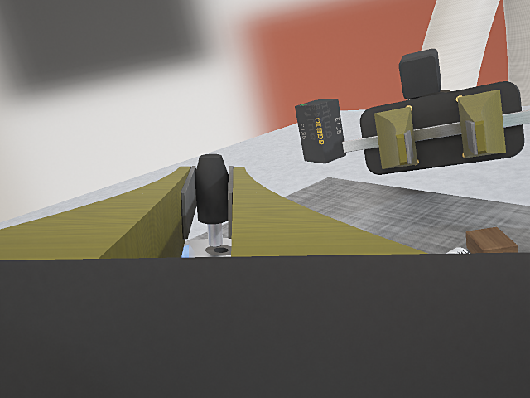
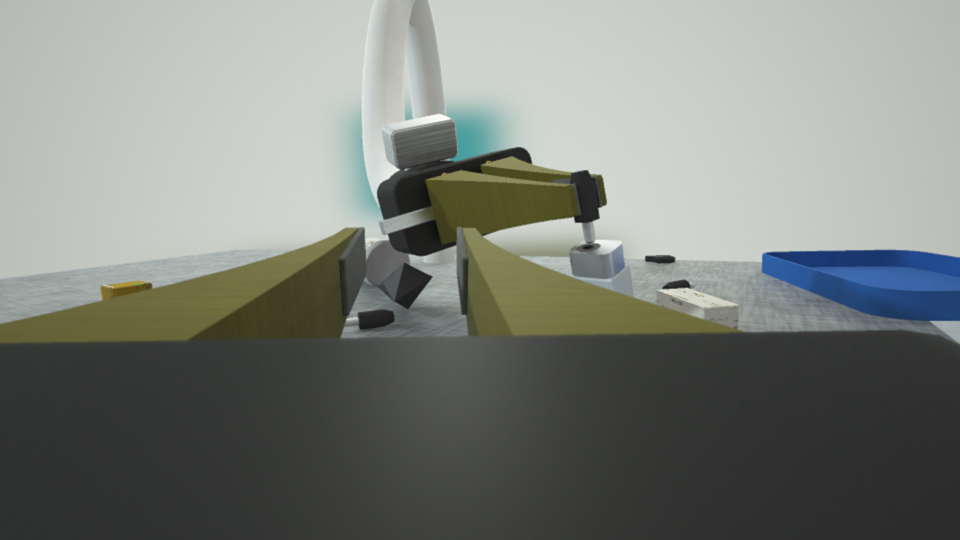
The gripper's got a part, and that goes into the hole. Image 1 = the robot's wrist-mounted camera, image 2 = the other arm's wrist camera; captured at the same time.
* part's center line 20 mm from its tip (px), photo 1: (212, 195)
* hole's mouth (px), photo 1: (220, 250)
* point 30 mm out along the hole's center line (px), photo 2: (578, 187)
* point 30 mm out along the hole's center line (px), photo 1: (223, 172)
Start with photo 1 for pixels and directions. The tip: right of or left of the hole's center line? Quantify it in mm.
2.0 mm left
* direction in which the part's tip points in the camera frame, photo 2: [0.20, 0.95, 0.22]
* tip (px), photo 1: (215, 245)
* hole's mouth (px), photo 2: (588, 247)
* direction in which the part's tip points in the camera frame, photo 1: [0.02, 0.95, 0.31]
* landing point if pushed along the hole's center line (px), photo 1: (215, 250)
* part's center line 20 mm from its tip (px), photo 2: (584, 201)
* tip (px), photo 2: (590, 242)
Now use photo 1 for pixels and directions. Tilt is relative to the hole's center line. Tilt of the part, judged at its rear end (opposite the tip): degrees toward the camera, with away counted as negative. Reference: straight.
5°
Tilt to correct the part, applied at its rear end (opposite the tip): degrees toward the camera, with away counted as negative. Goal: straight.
-5°
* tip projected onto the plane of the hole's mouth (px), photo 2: (591, 245)
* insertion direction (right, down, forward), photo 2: [0.22, 0.92, 0.33]
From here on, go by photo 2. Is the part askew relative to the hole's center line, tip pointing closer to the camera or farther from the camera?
closer
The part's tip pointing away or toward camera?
toward
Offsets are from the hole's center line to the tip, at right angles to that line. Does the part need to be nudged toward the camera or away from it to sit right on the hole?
Toward it
